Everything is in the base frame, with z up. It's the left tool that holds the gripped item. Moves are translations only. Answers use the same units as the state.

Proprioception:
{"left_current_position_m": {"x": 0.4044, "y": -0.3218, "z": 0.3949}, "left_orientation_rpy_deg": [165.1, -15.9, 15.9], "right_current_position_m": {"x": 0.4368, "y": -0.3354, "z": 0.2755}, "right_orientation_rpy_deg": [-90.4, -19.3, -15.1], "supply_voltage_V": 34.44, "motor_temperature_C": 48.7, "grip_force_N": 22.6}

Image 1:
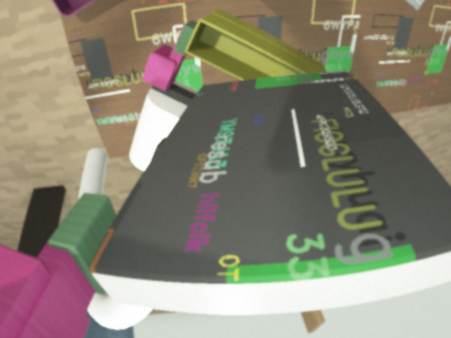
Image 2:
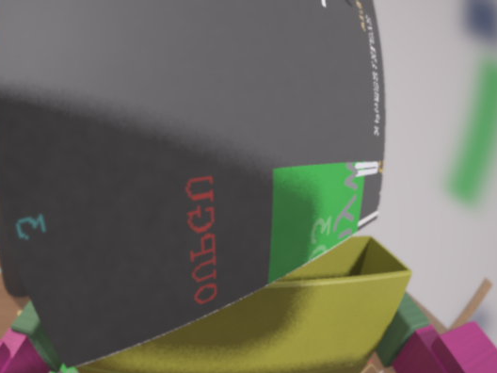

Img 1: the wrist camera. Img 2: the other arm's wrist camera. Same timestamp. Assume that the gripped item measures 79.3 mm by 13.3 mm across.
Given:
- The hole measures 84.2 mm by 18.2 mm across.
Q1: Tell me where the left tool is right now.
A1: {"x": 0.4044, "y": -0.3218, "z": 0.3949}
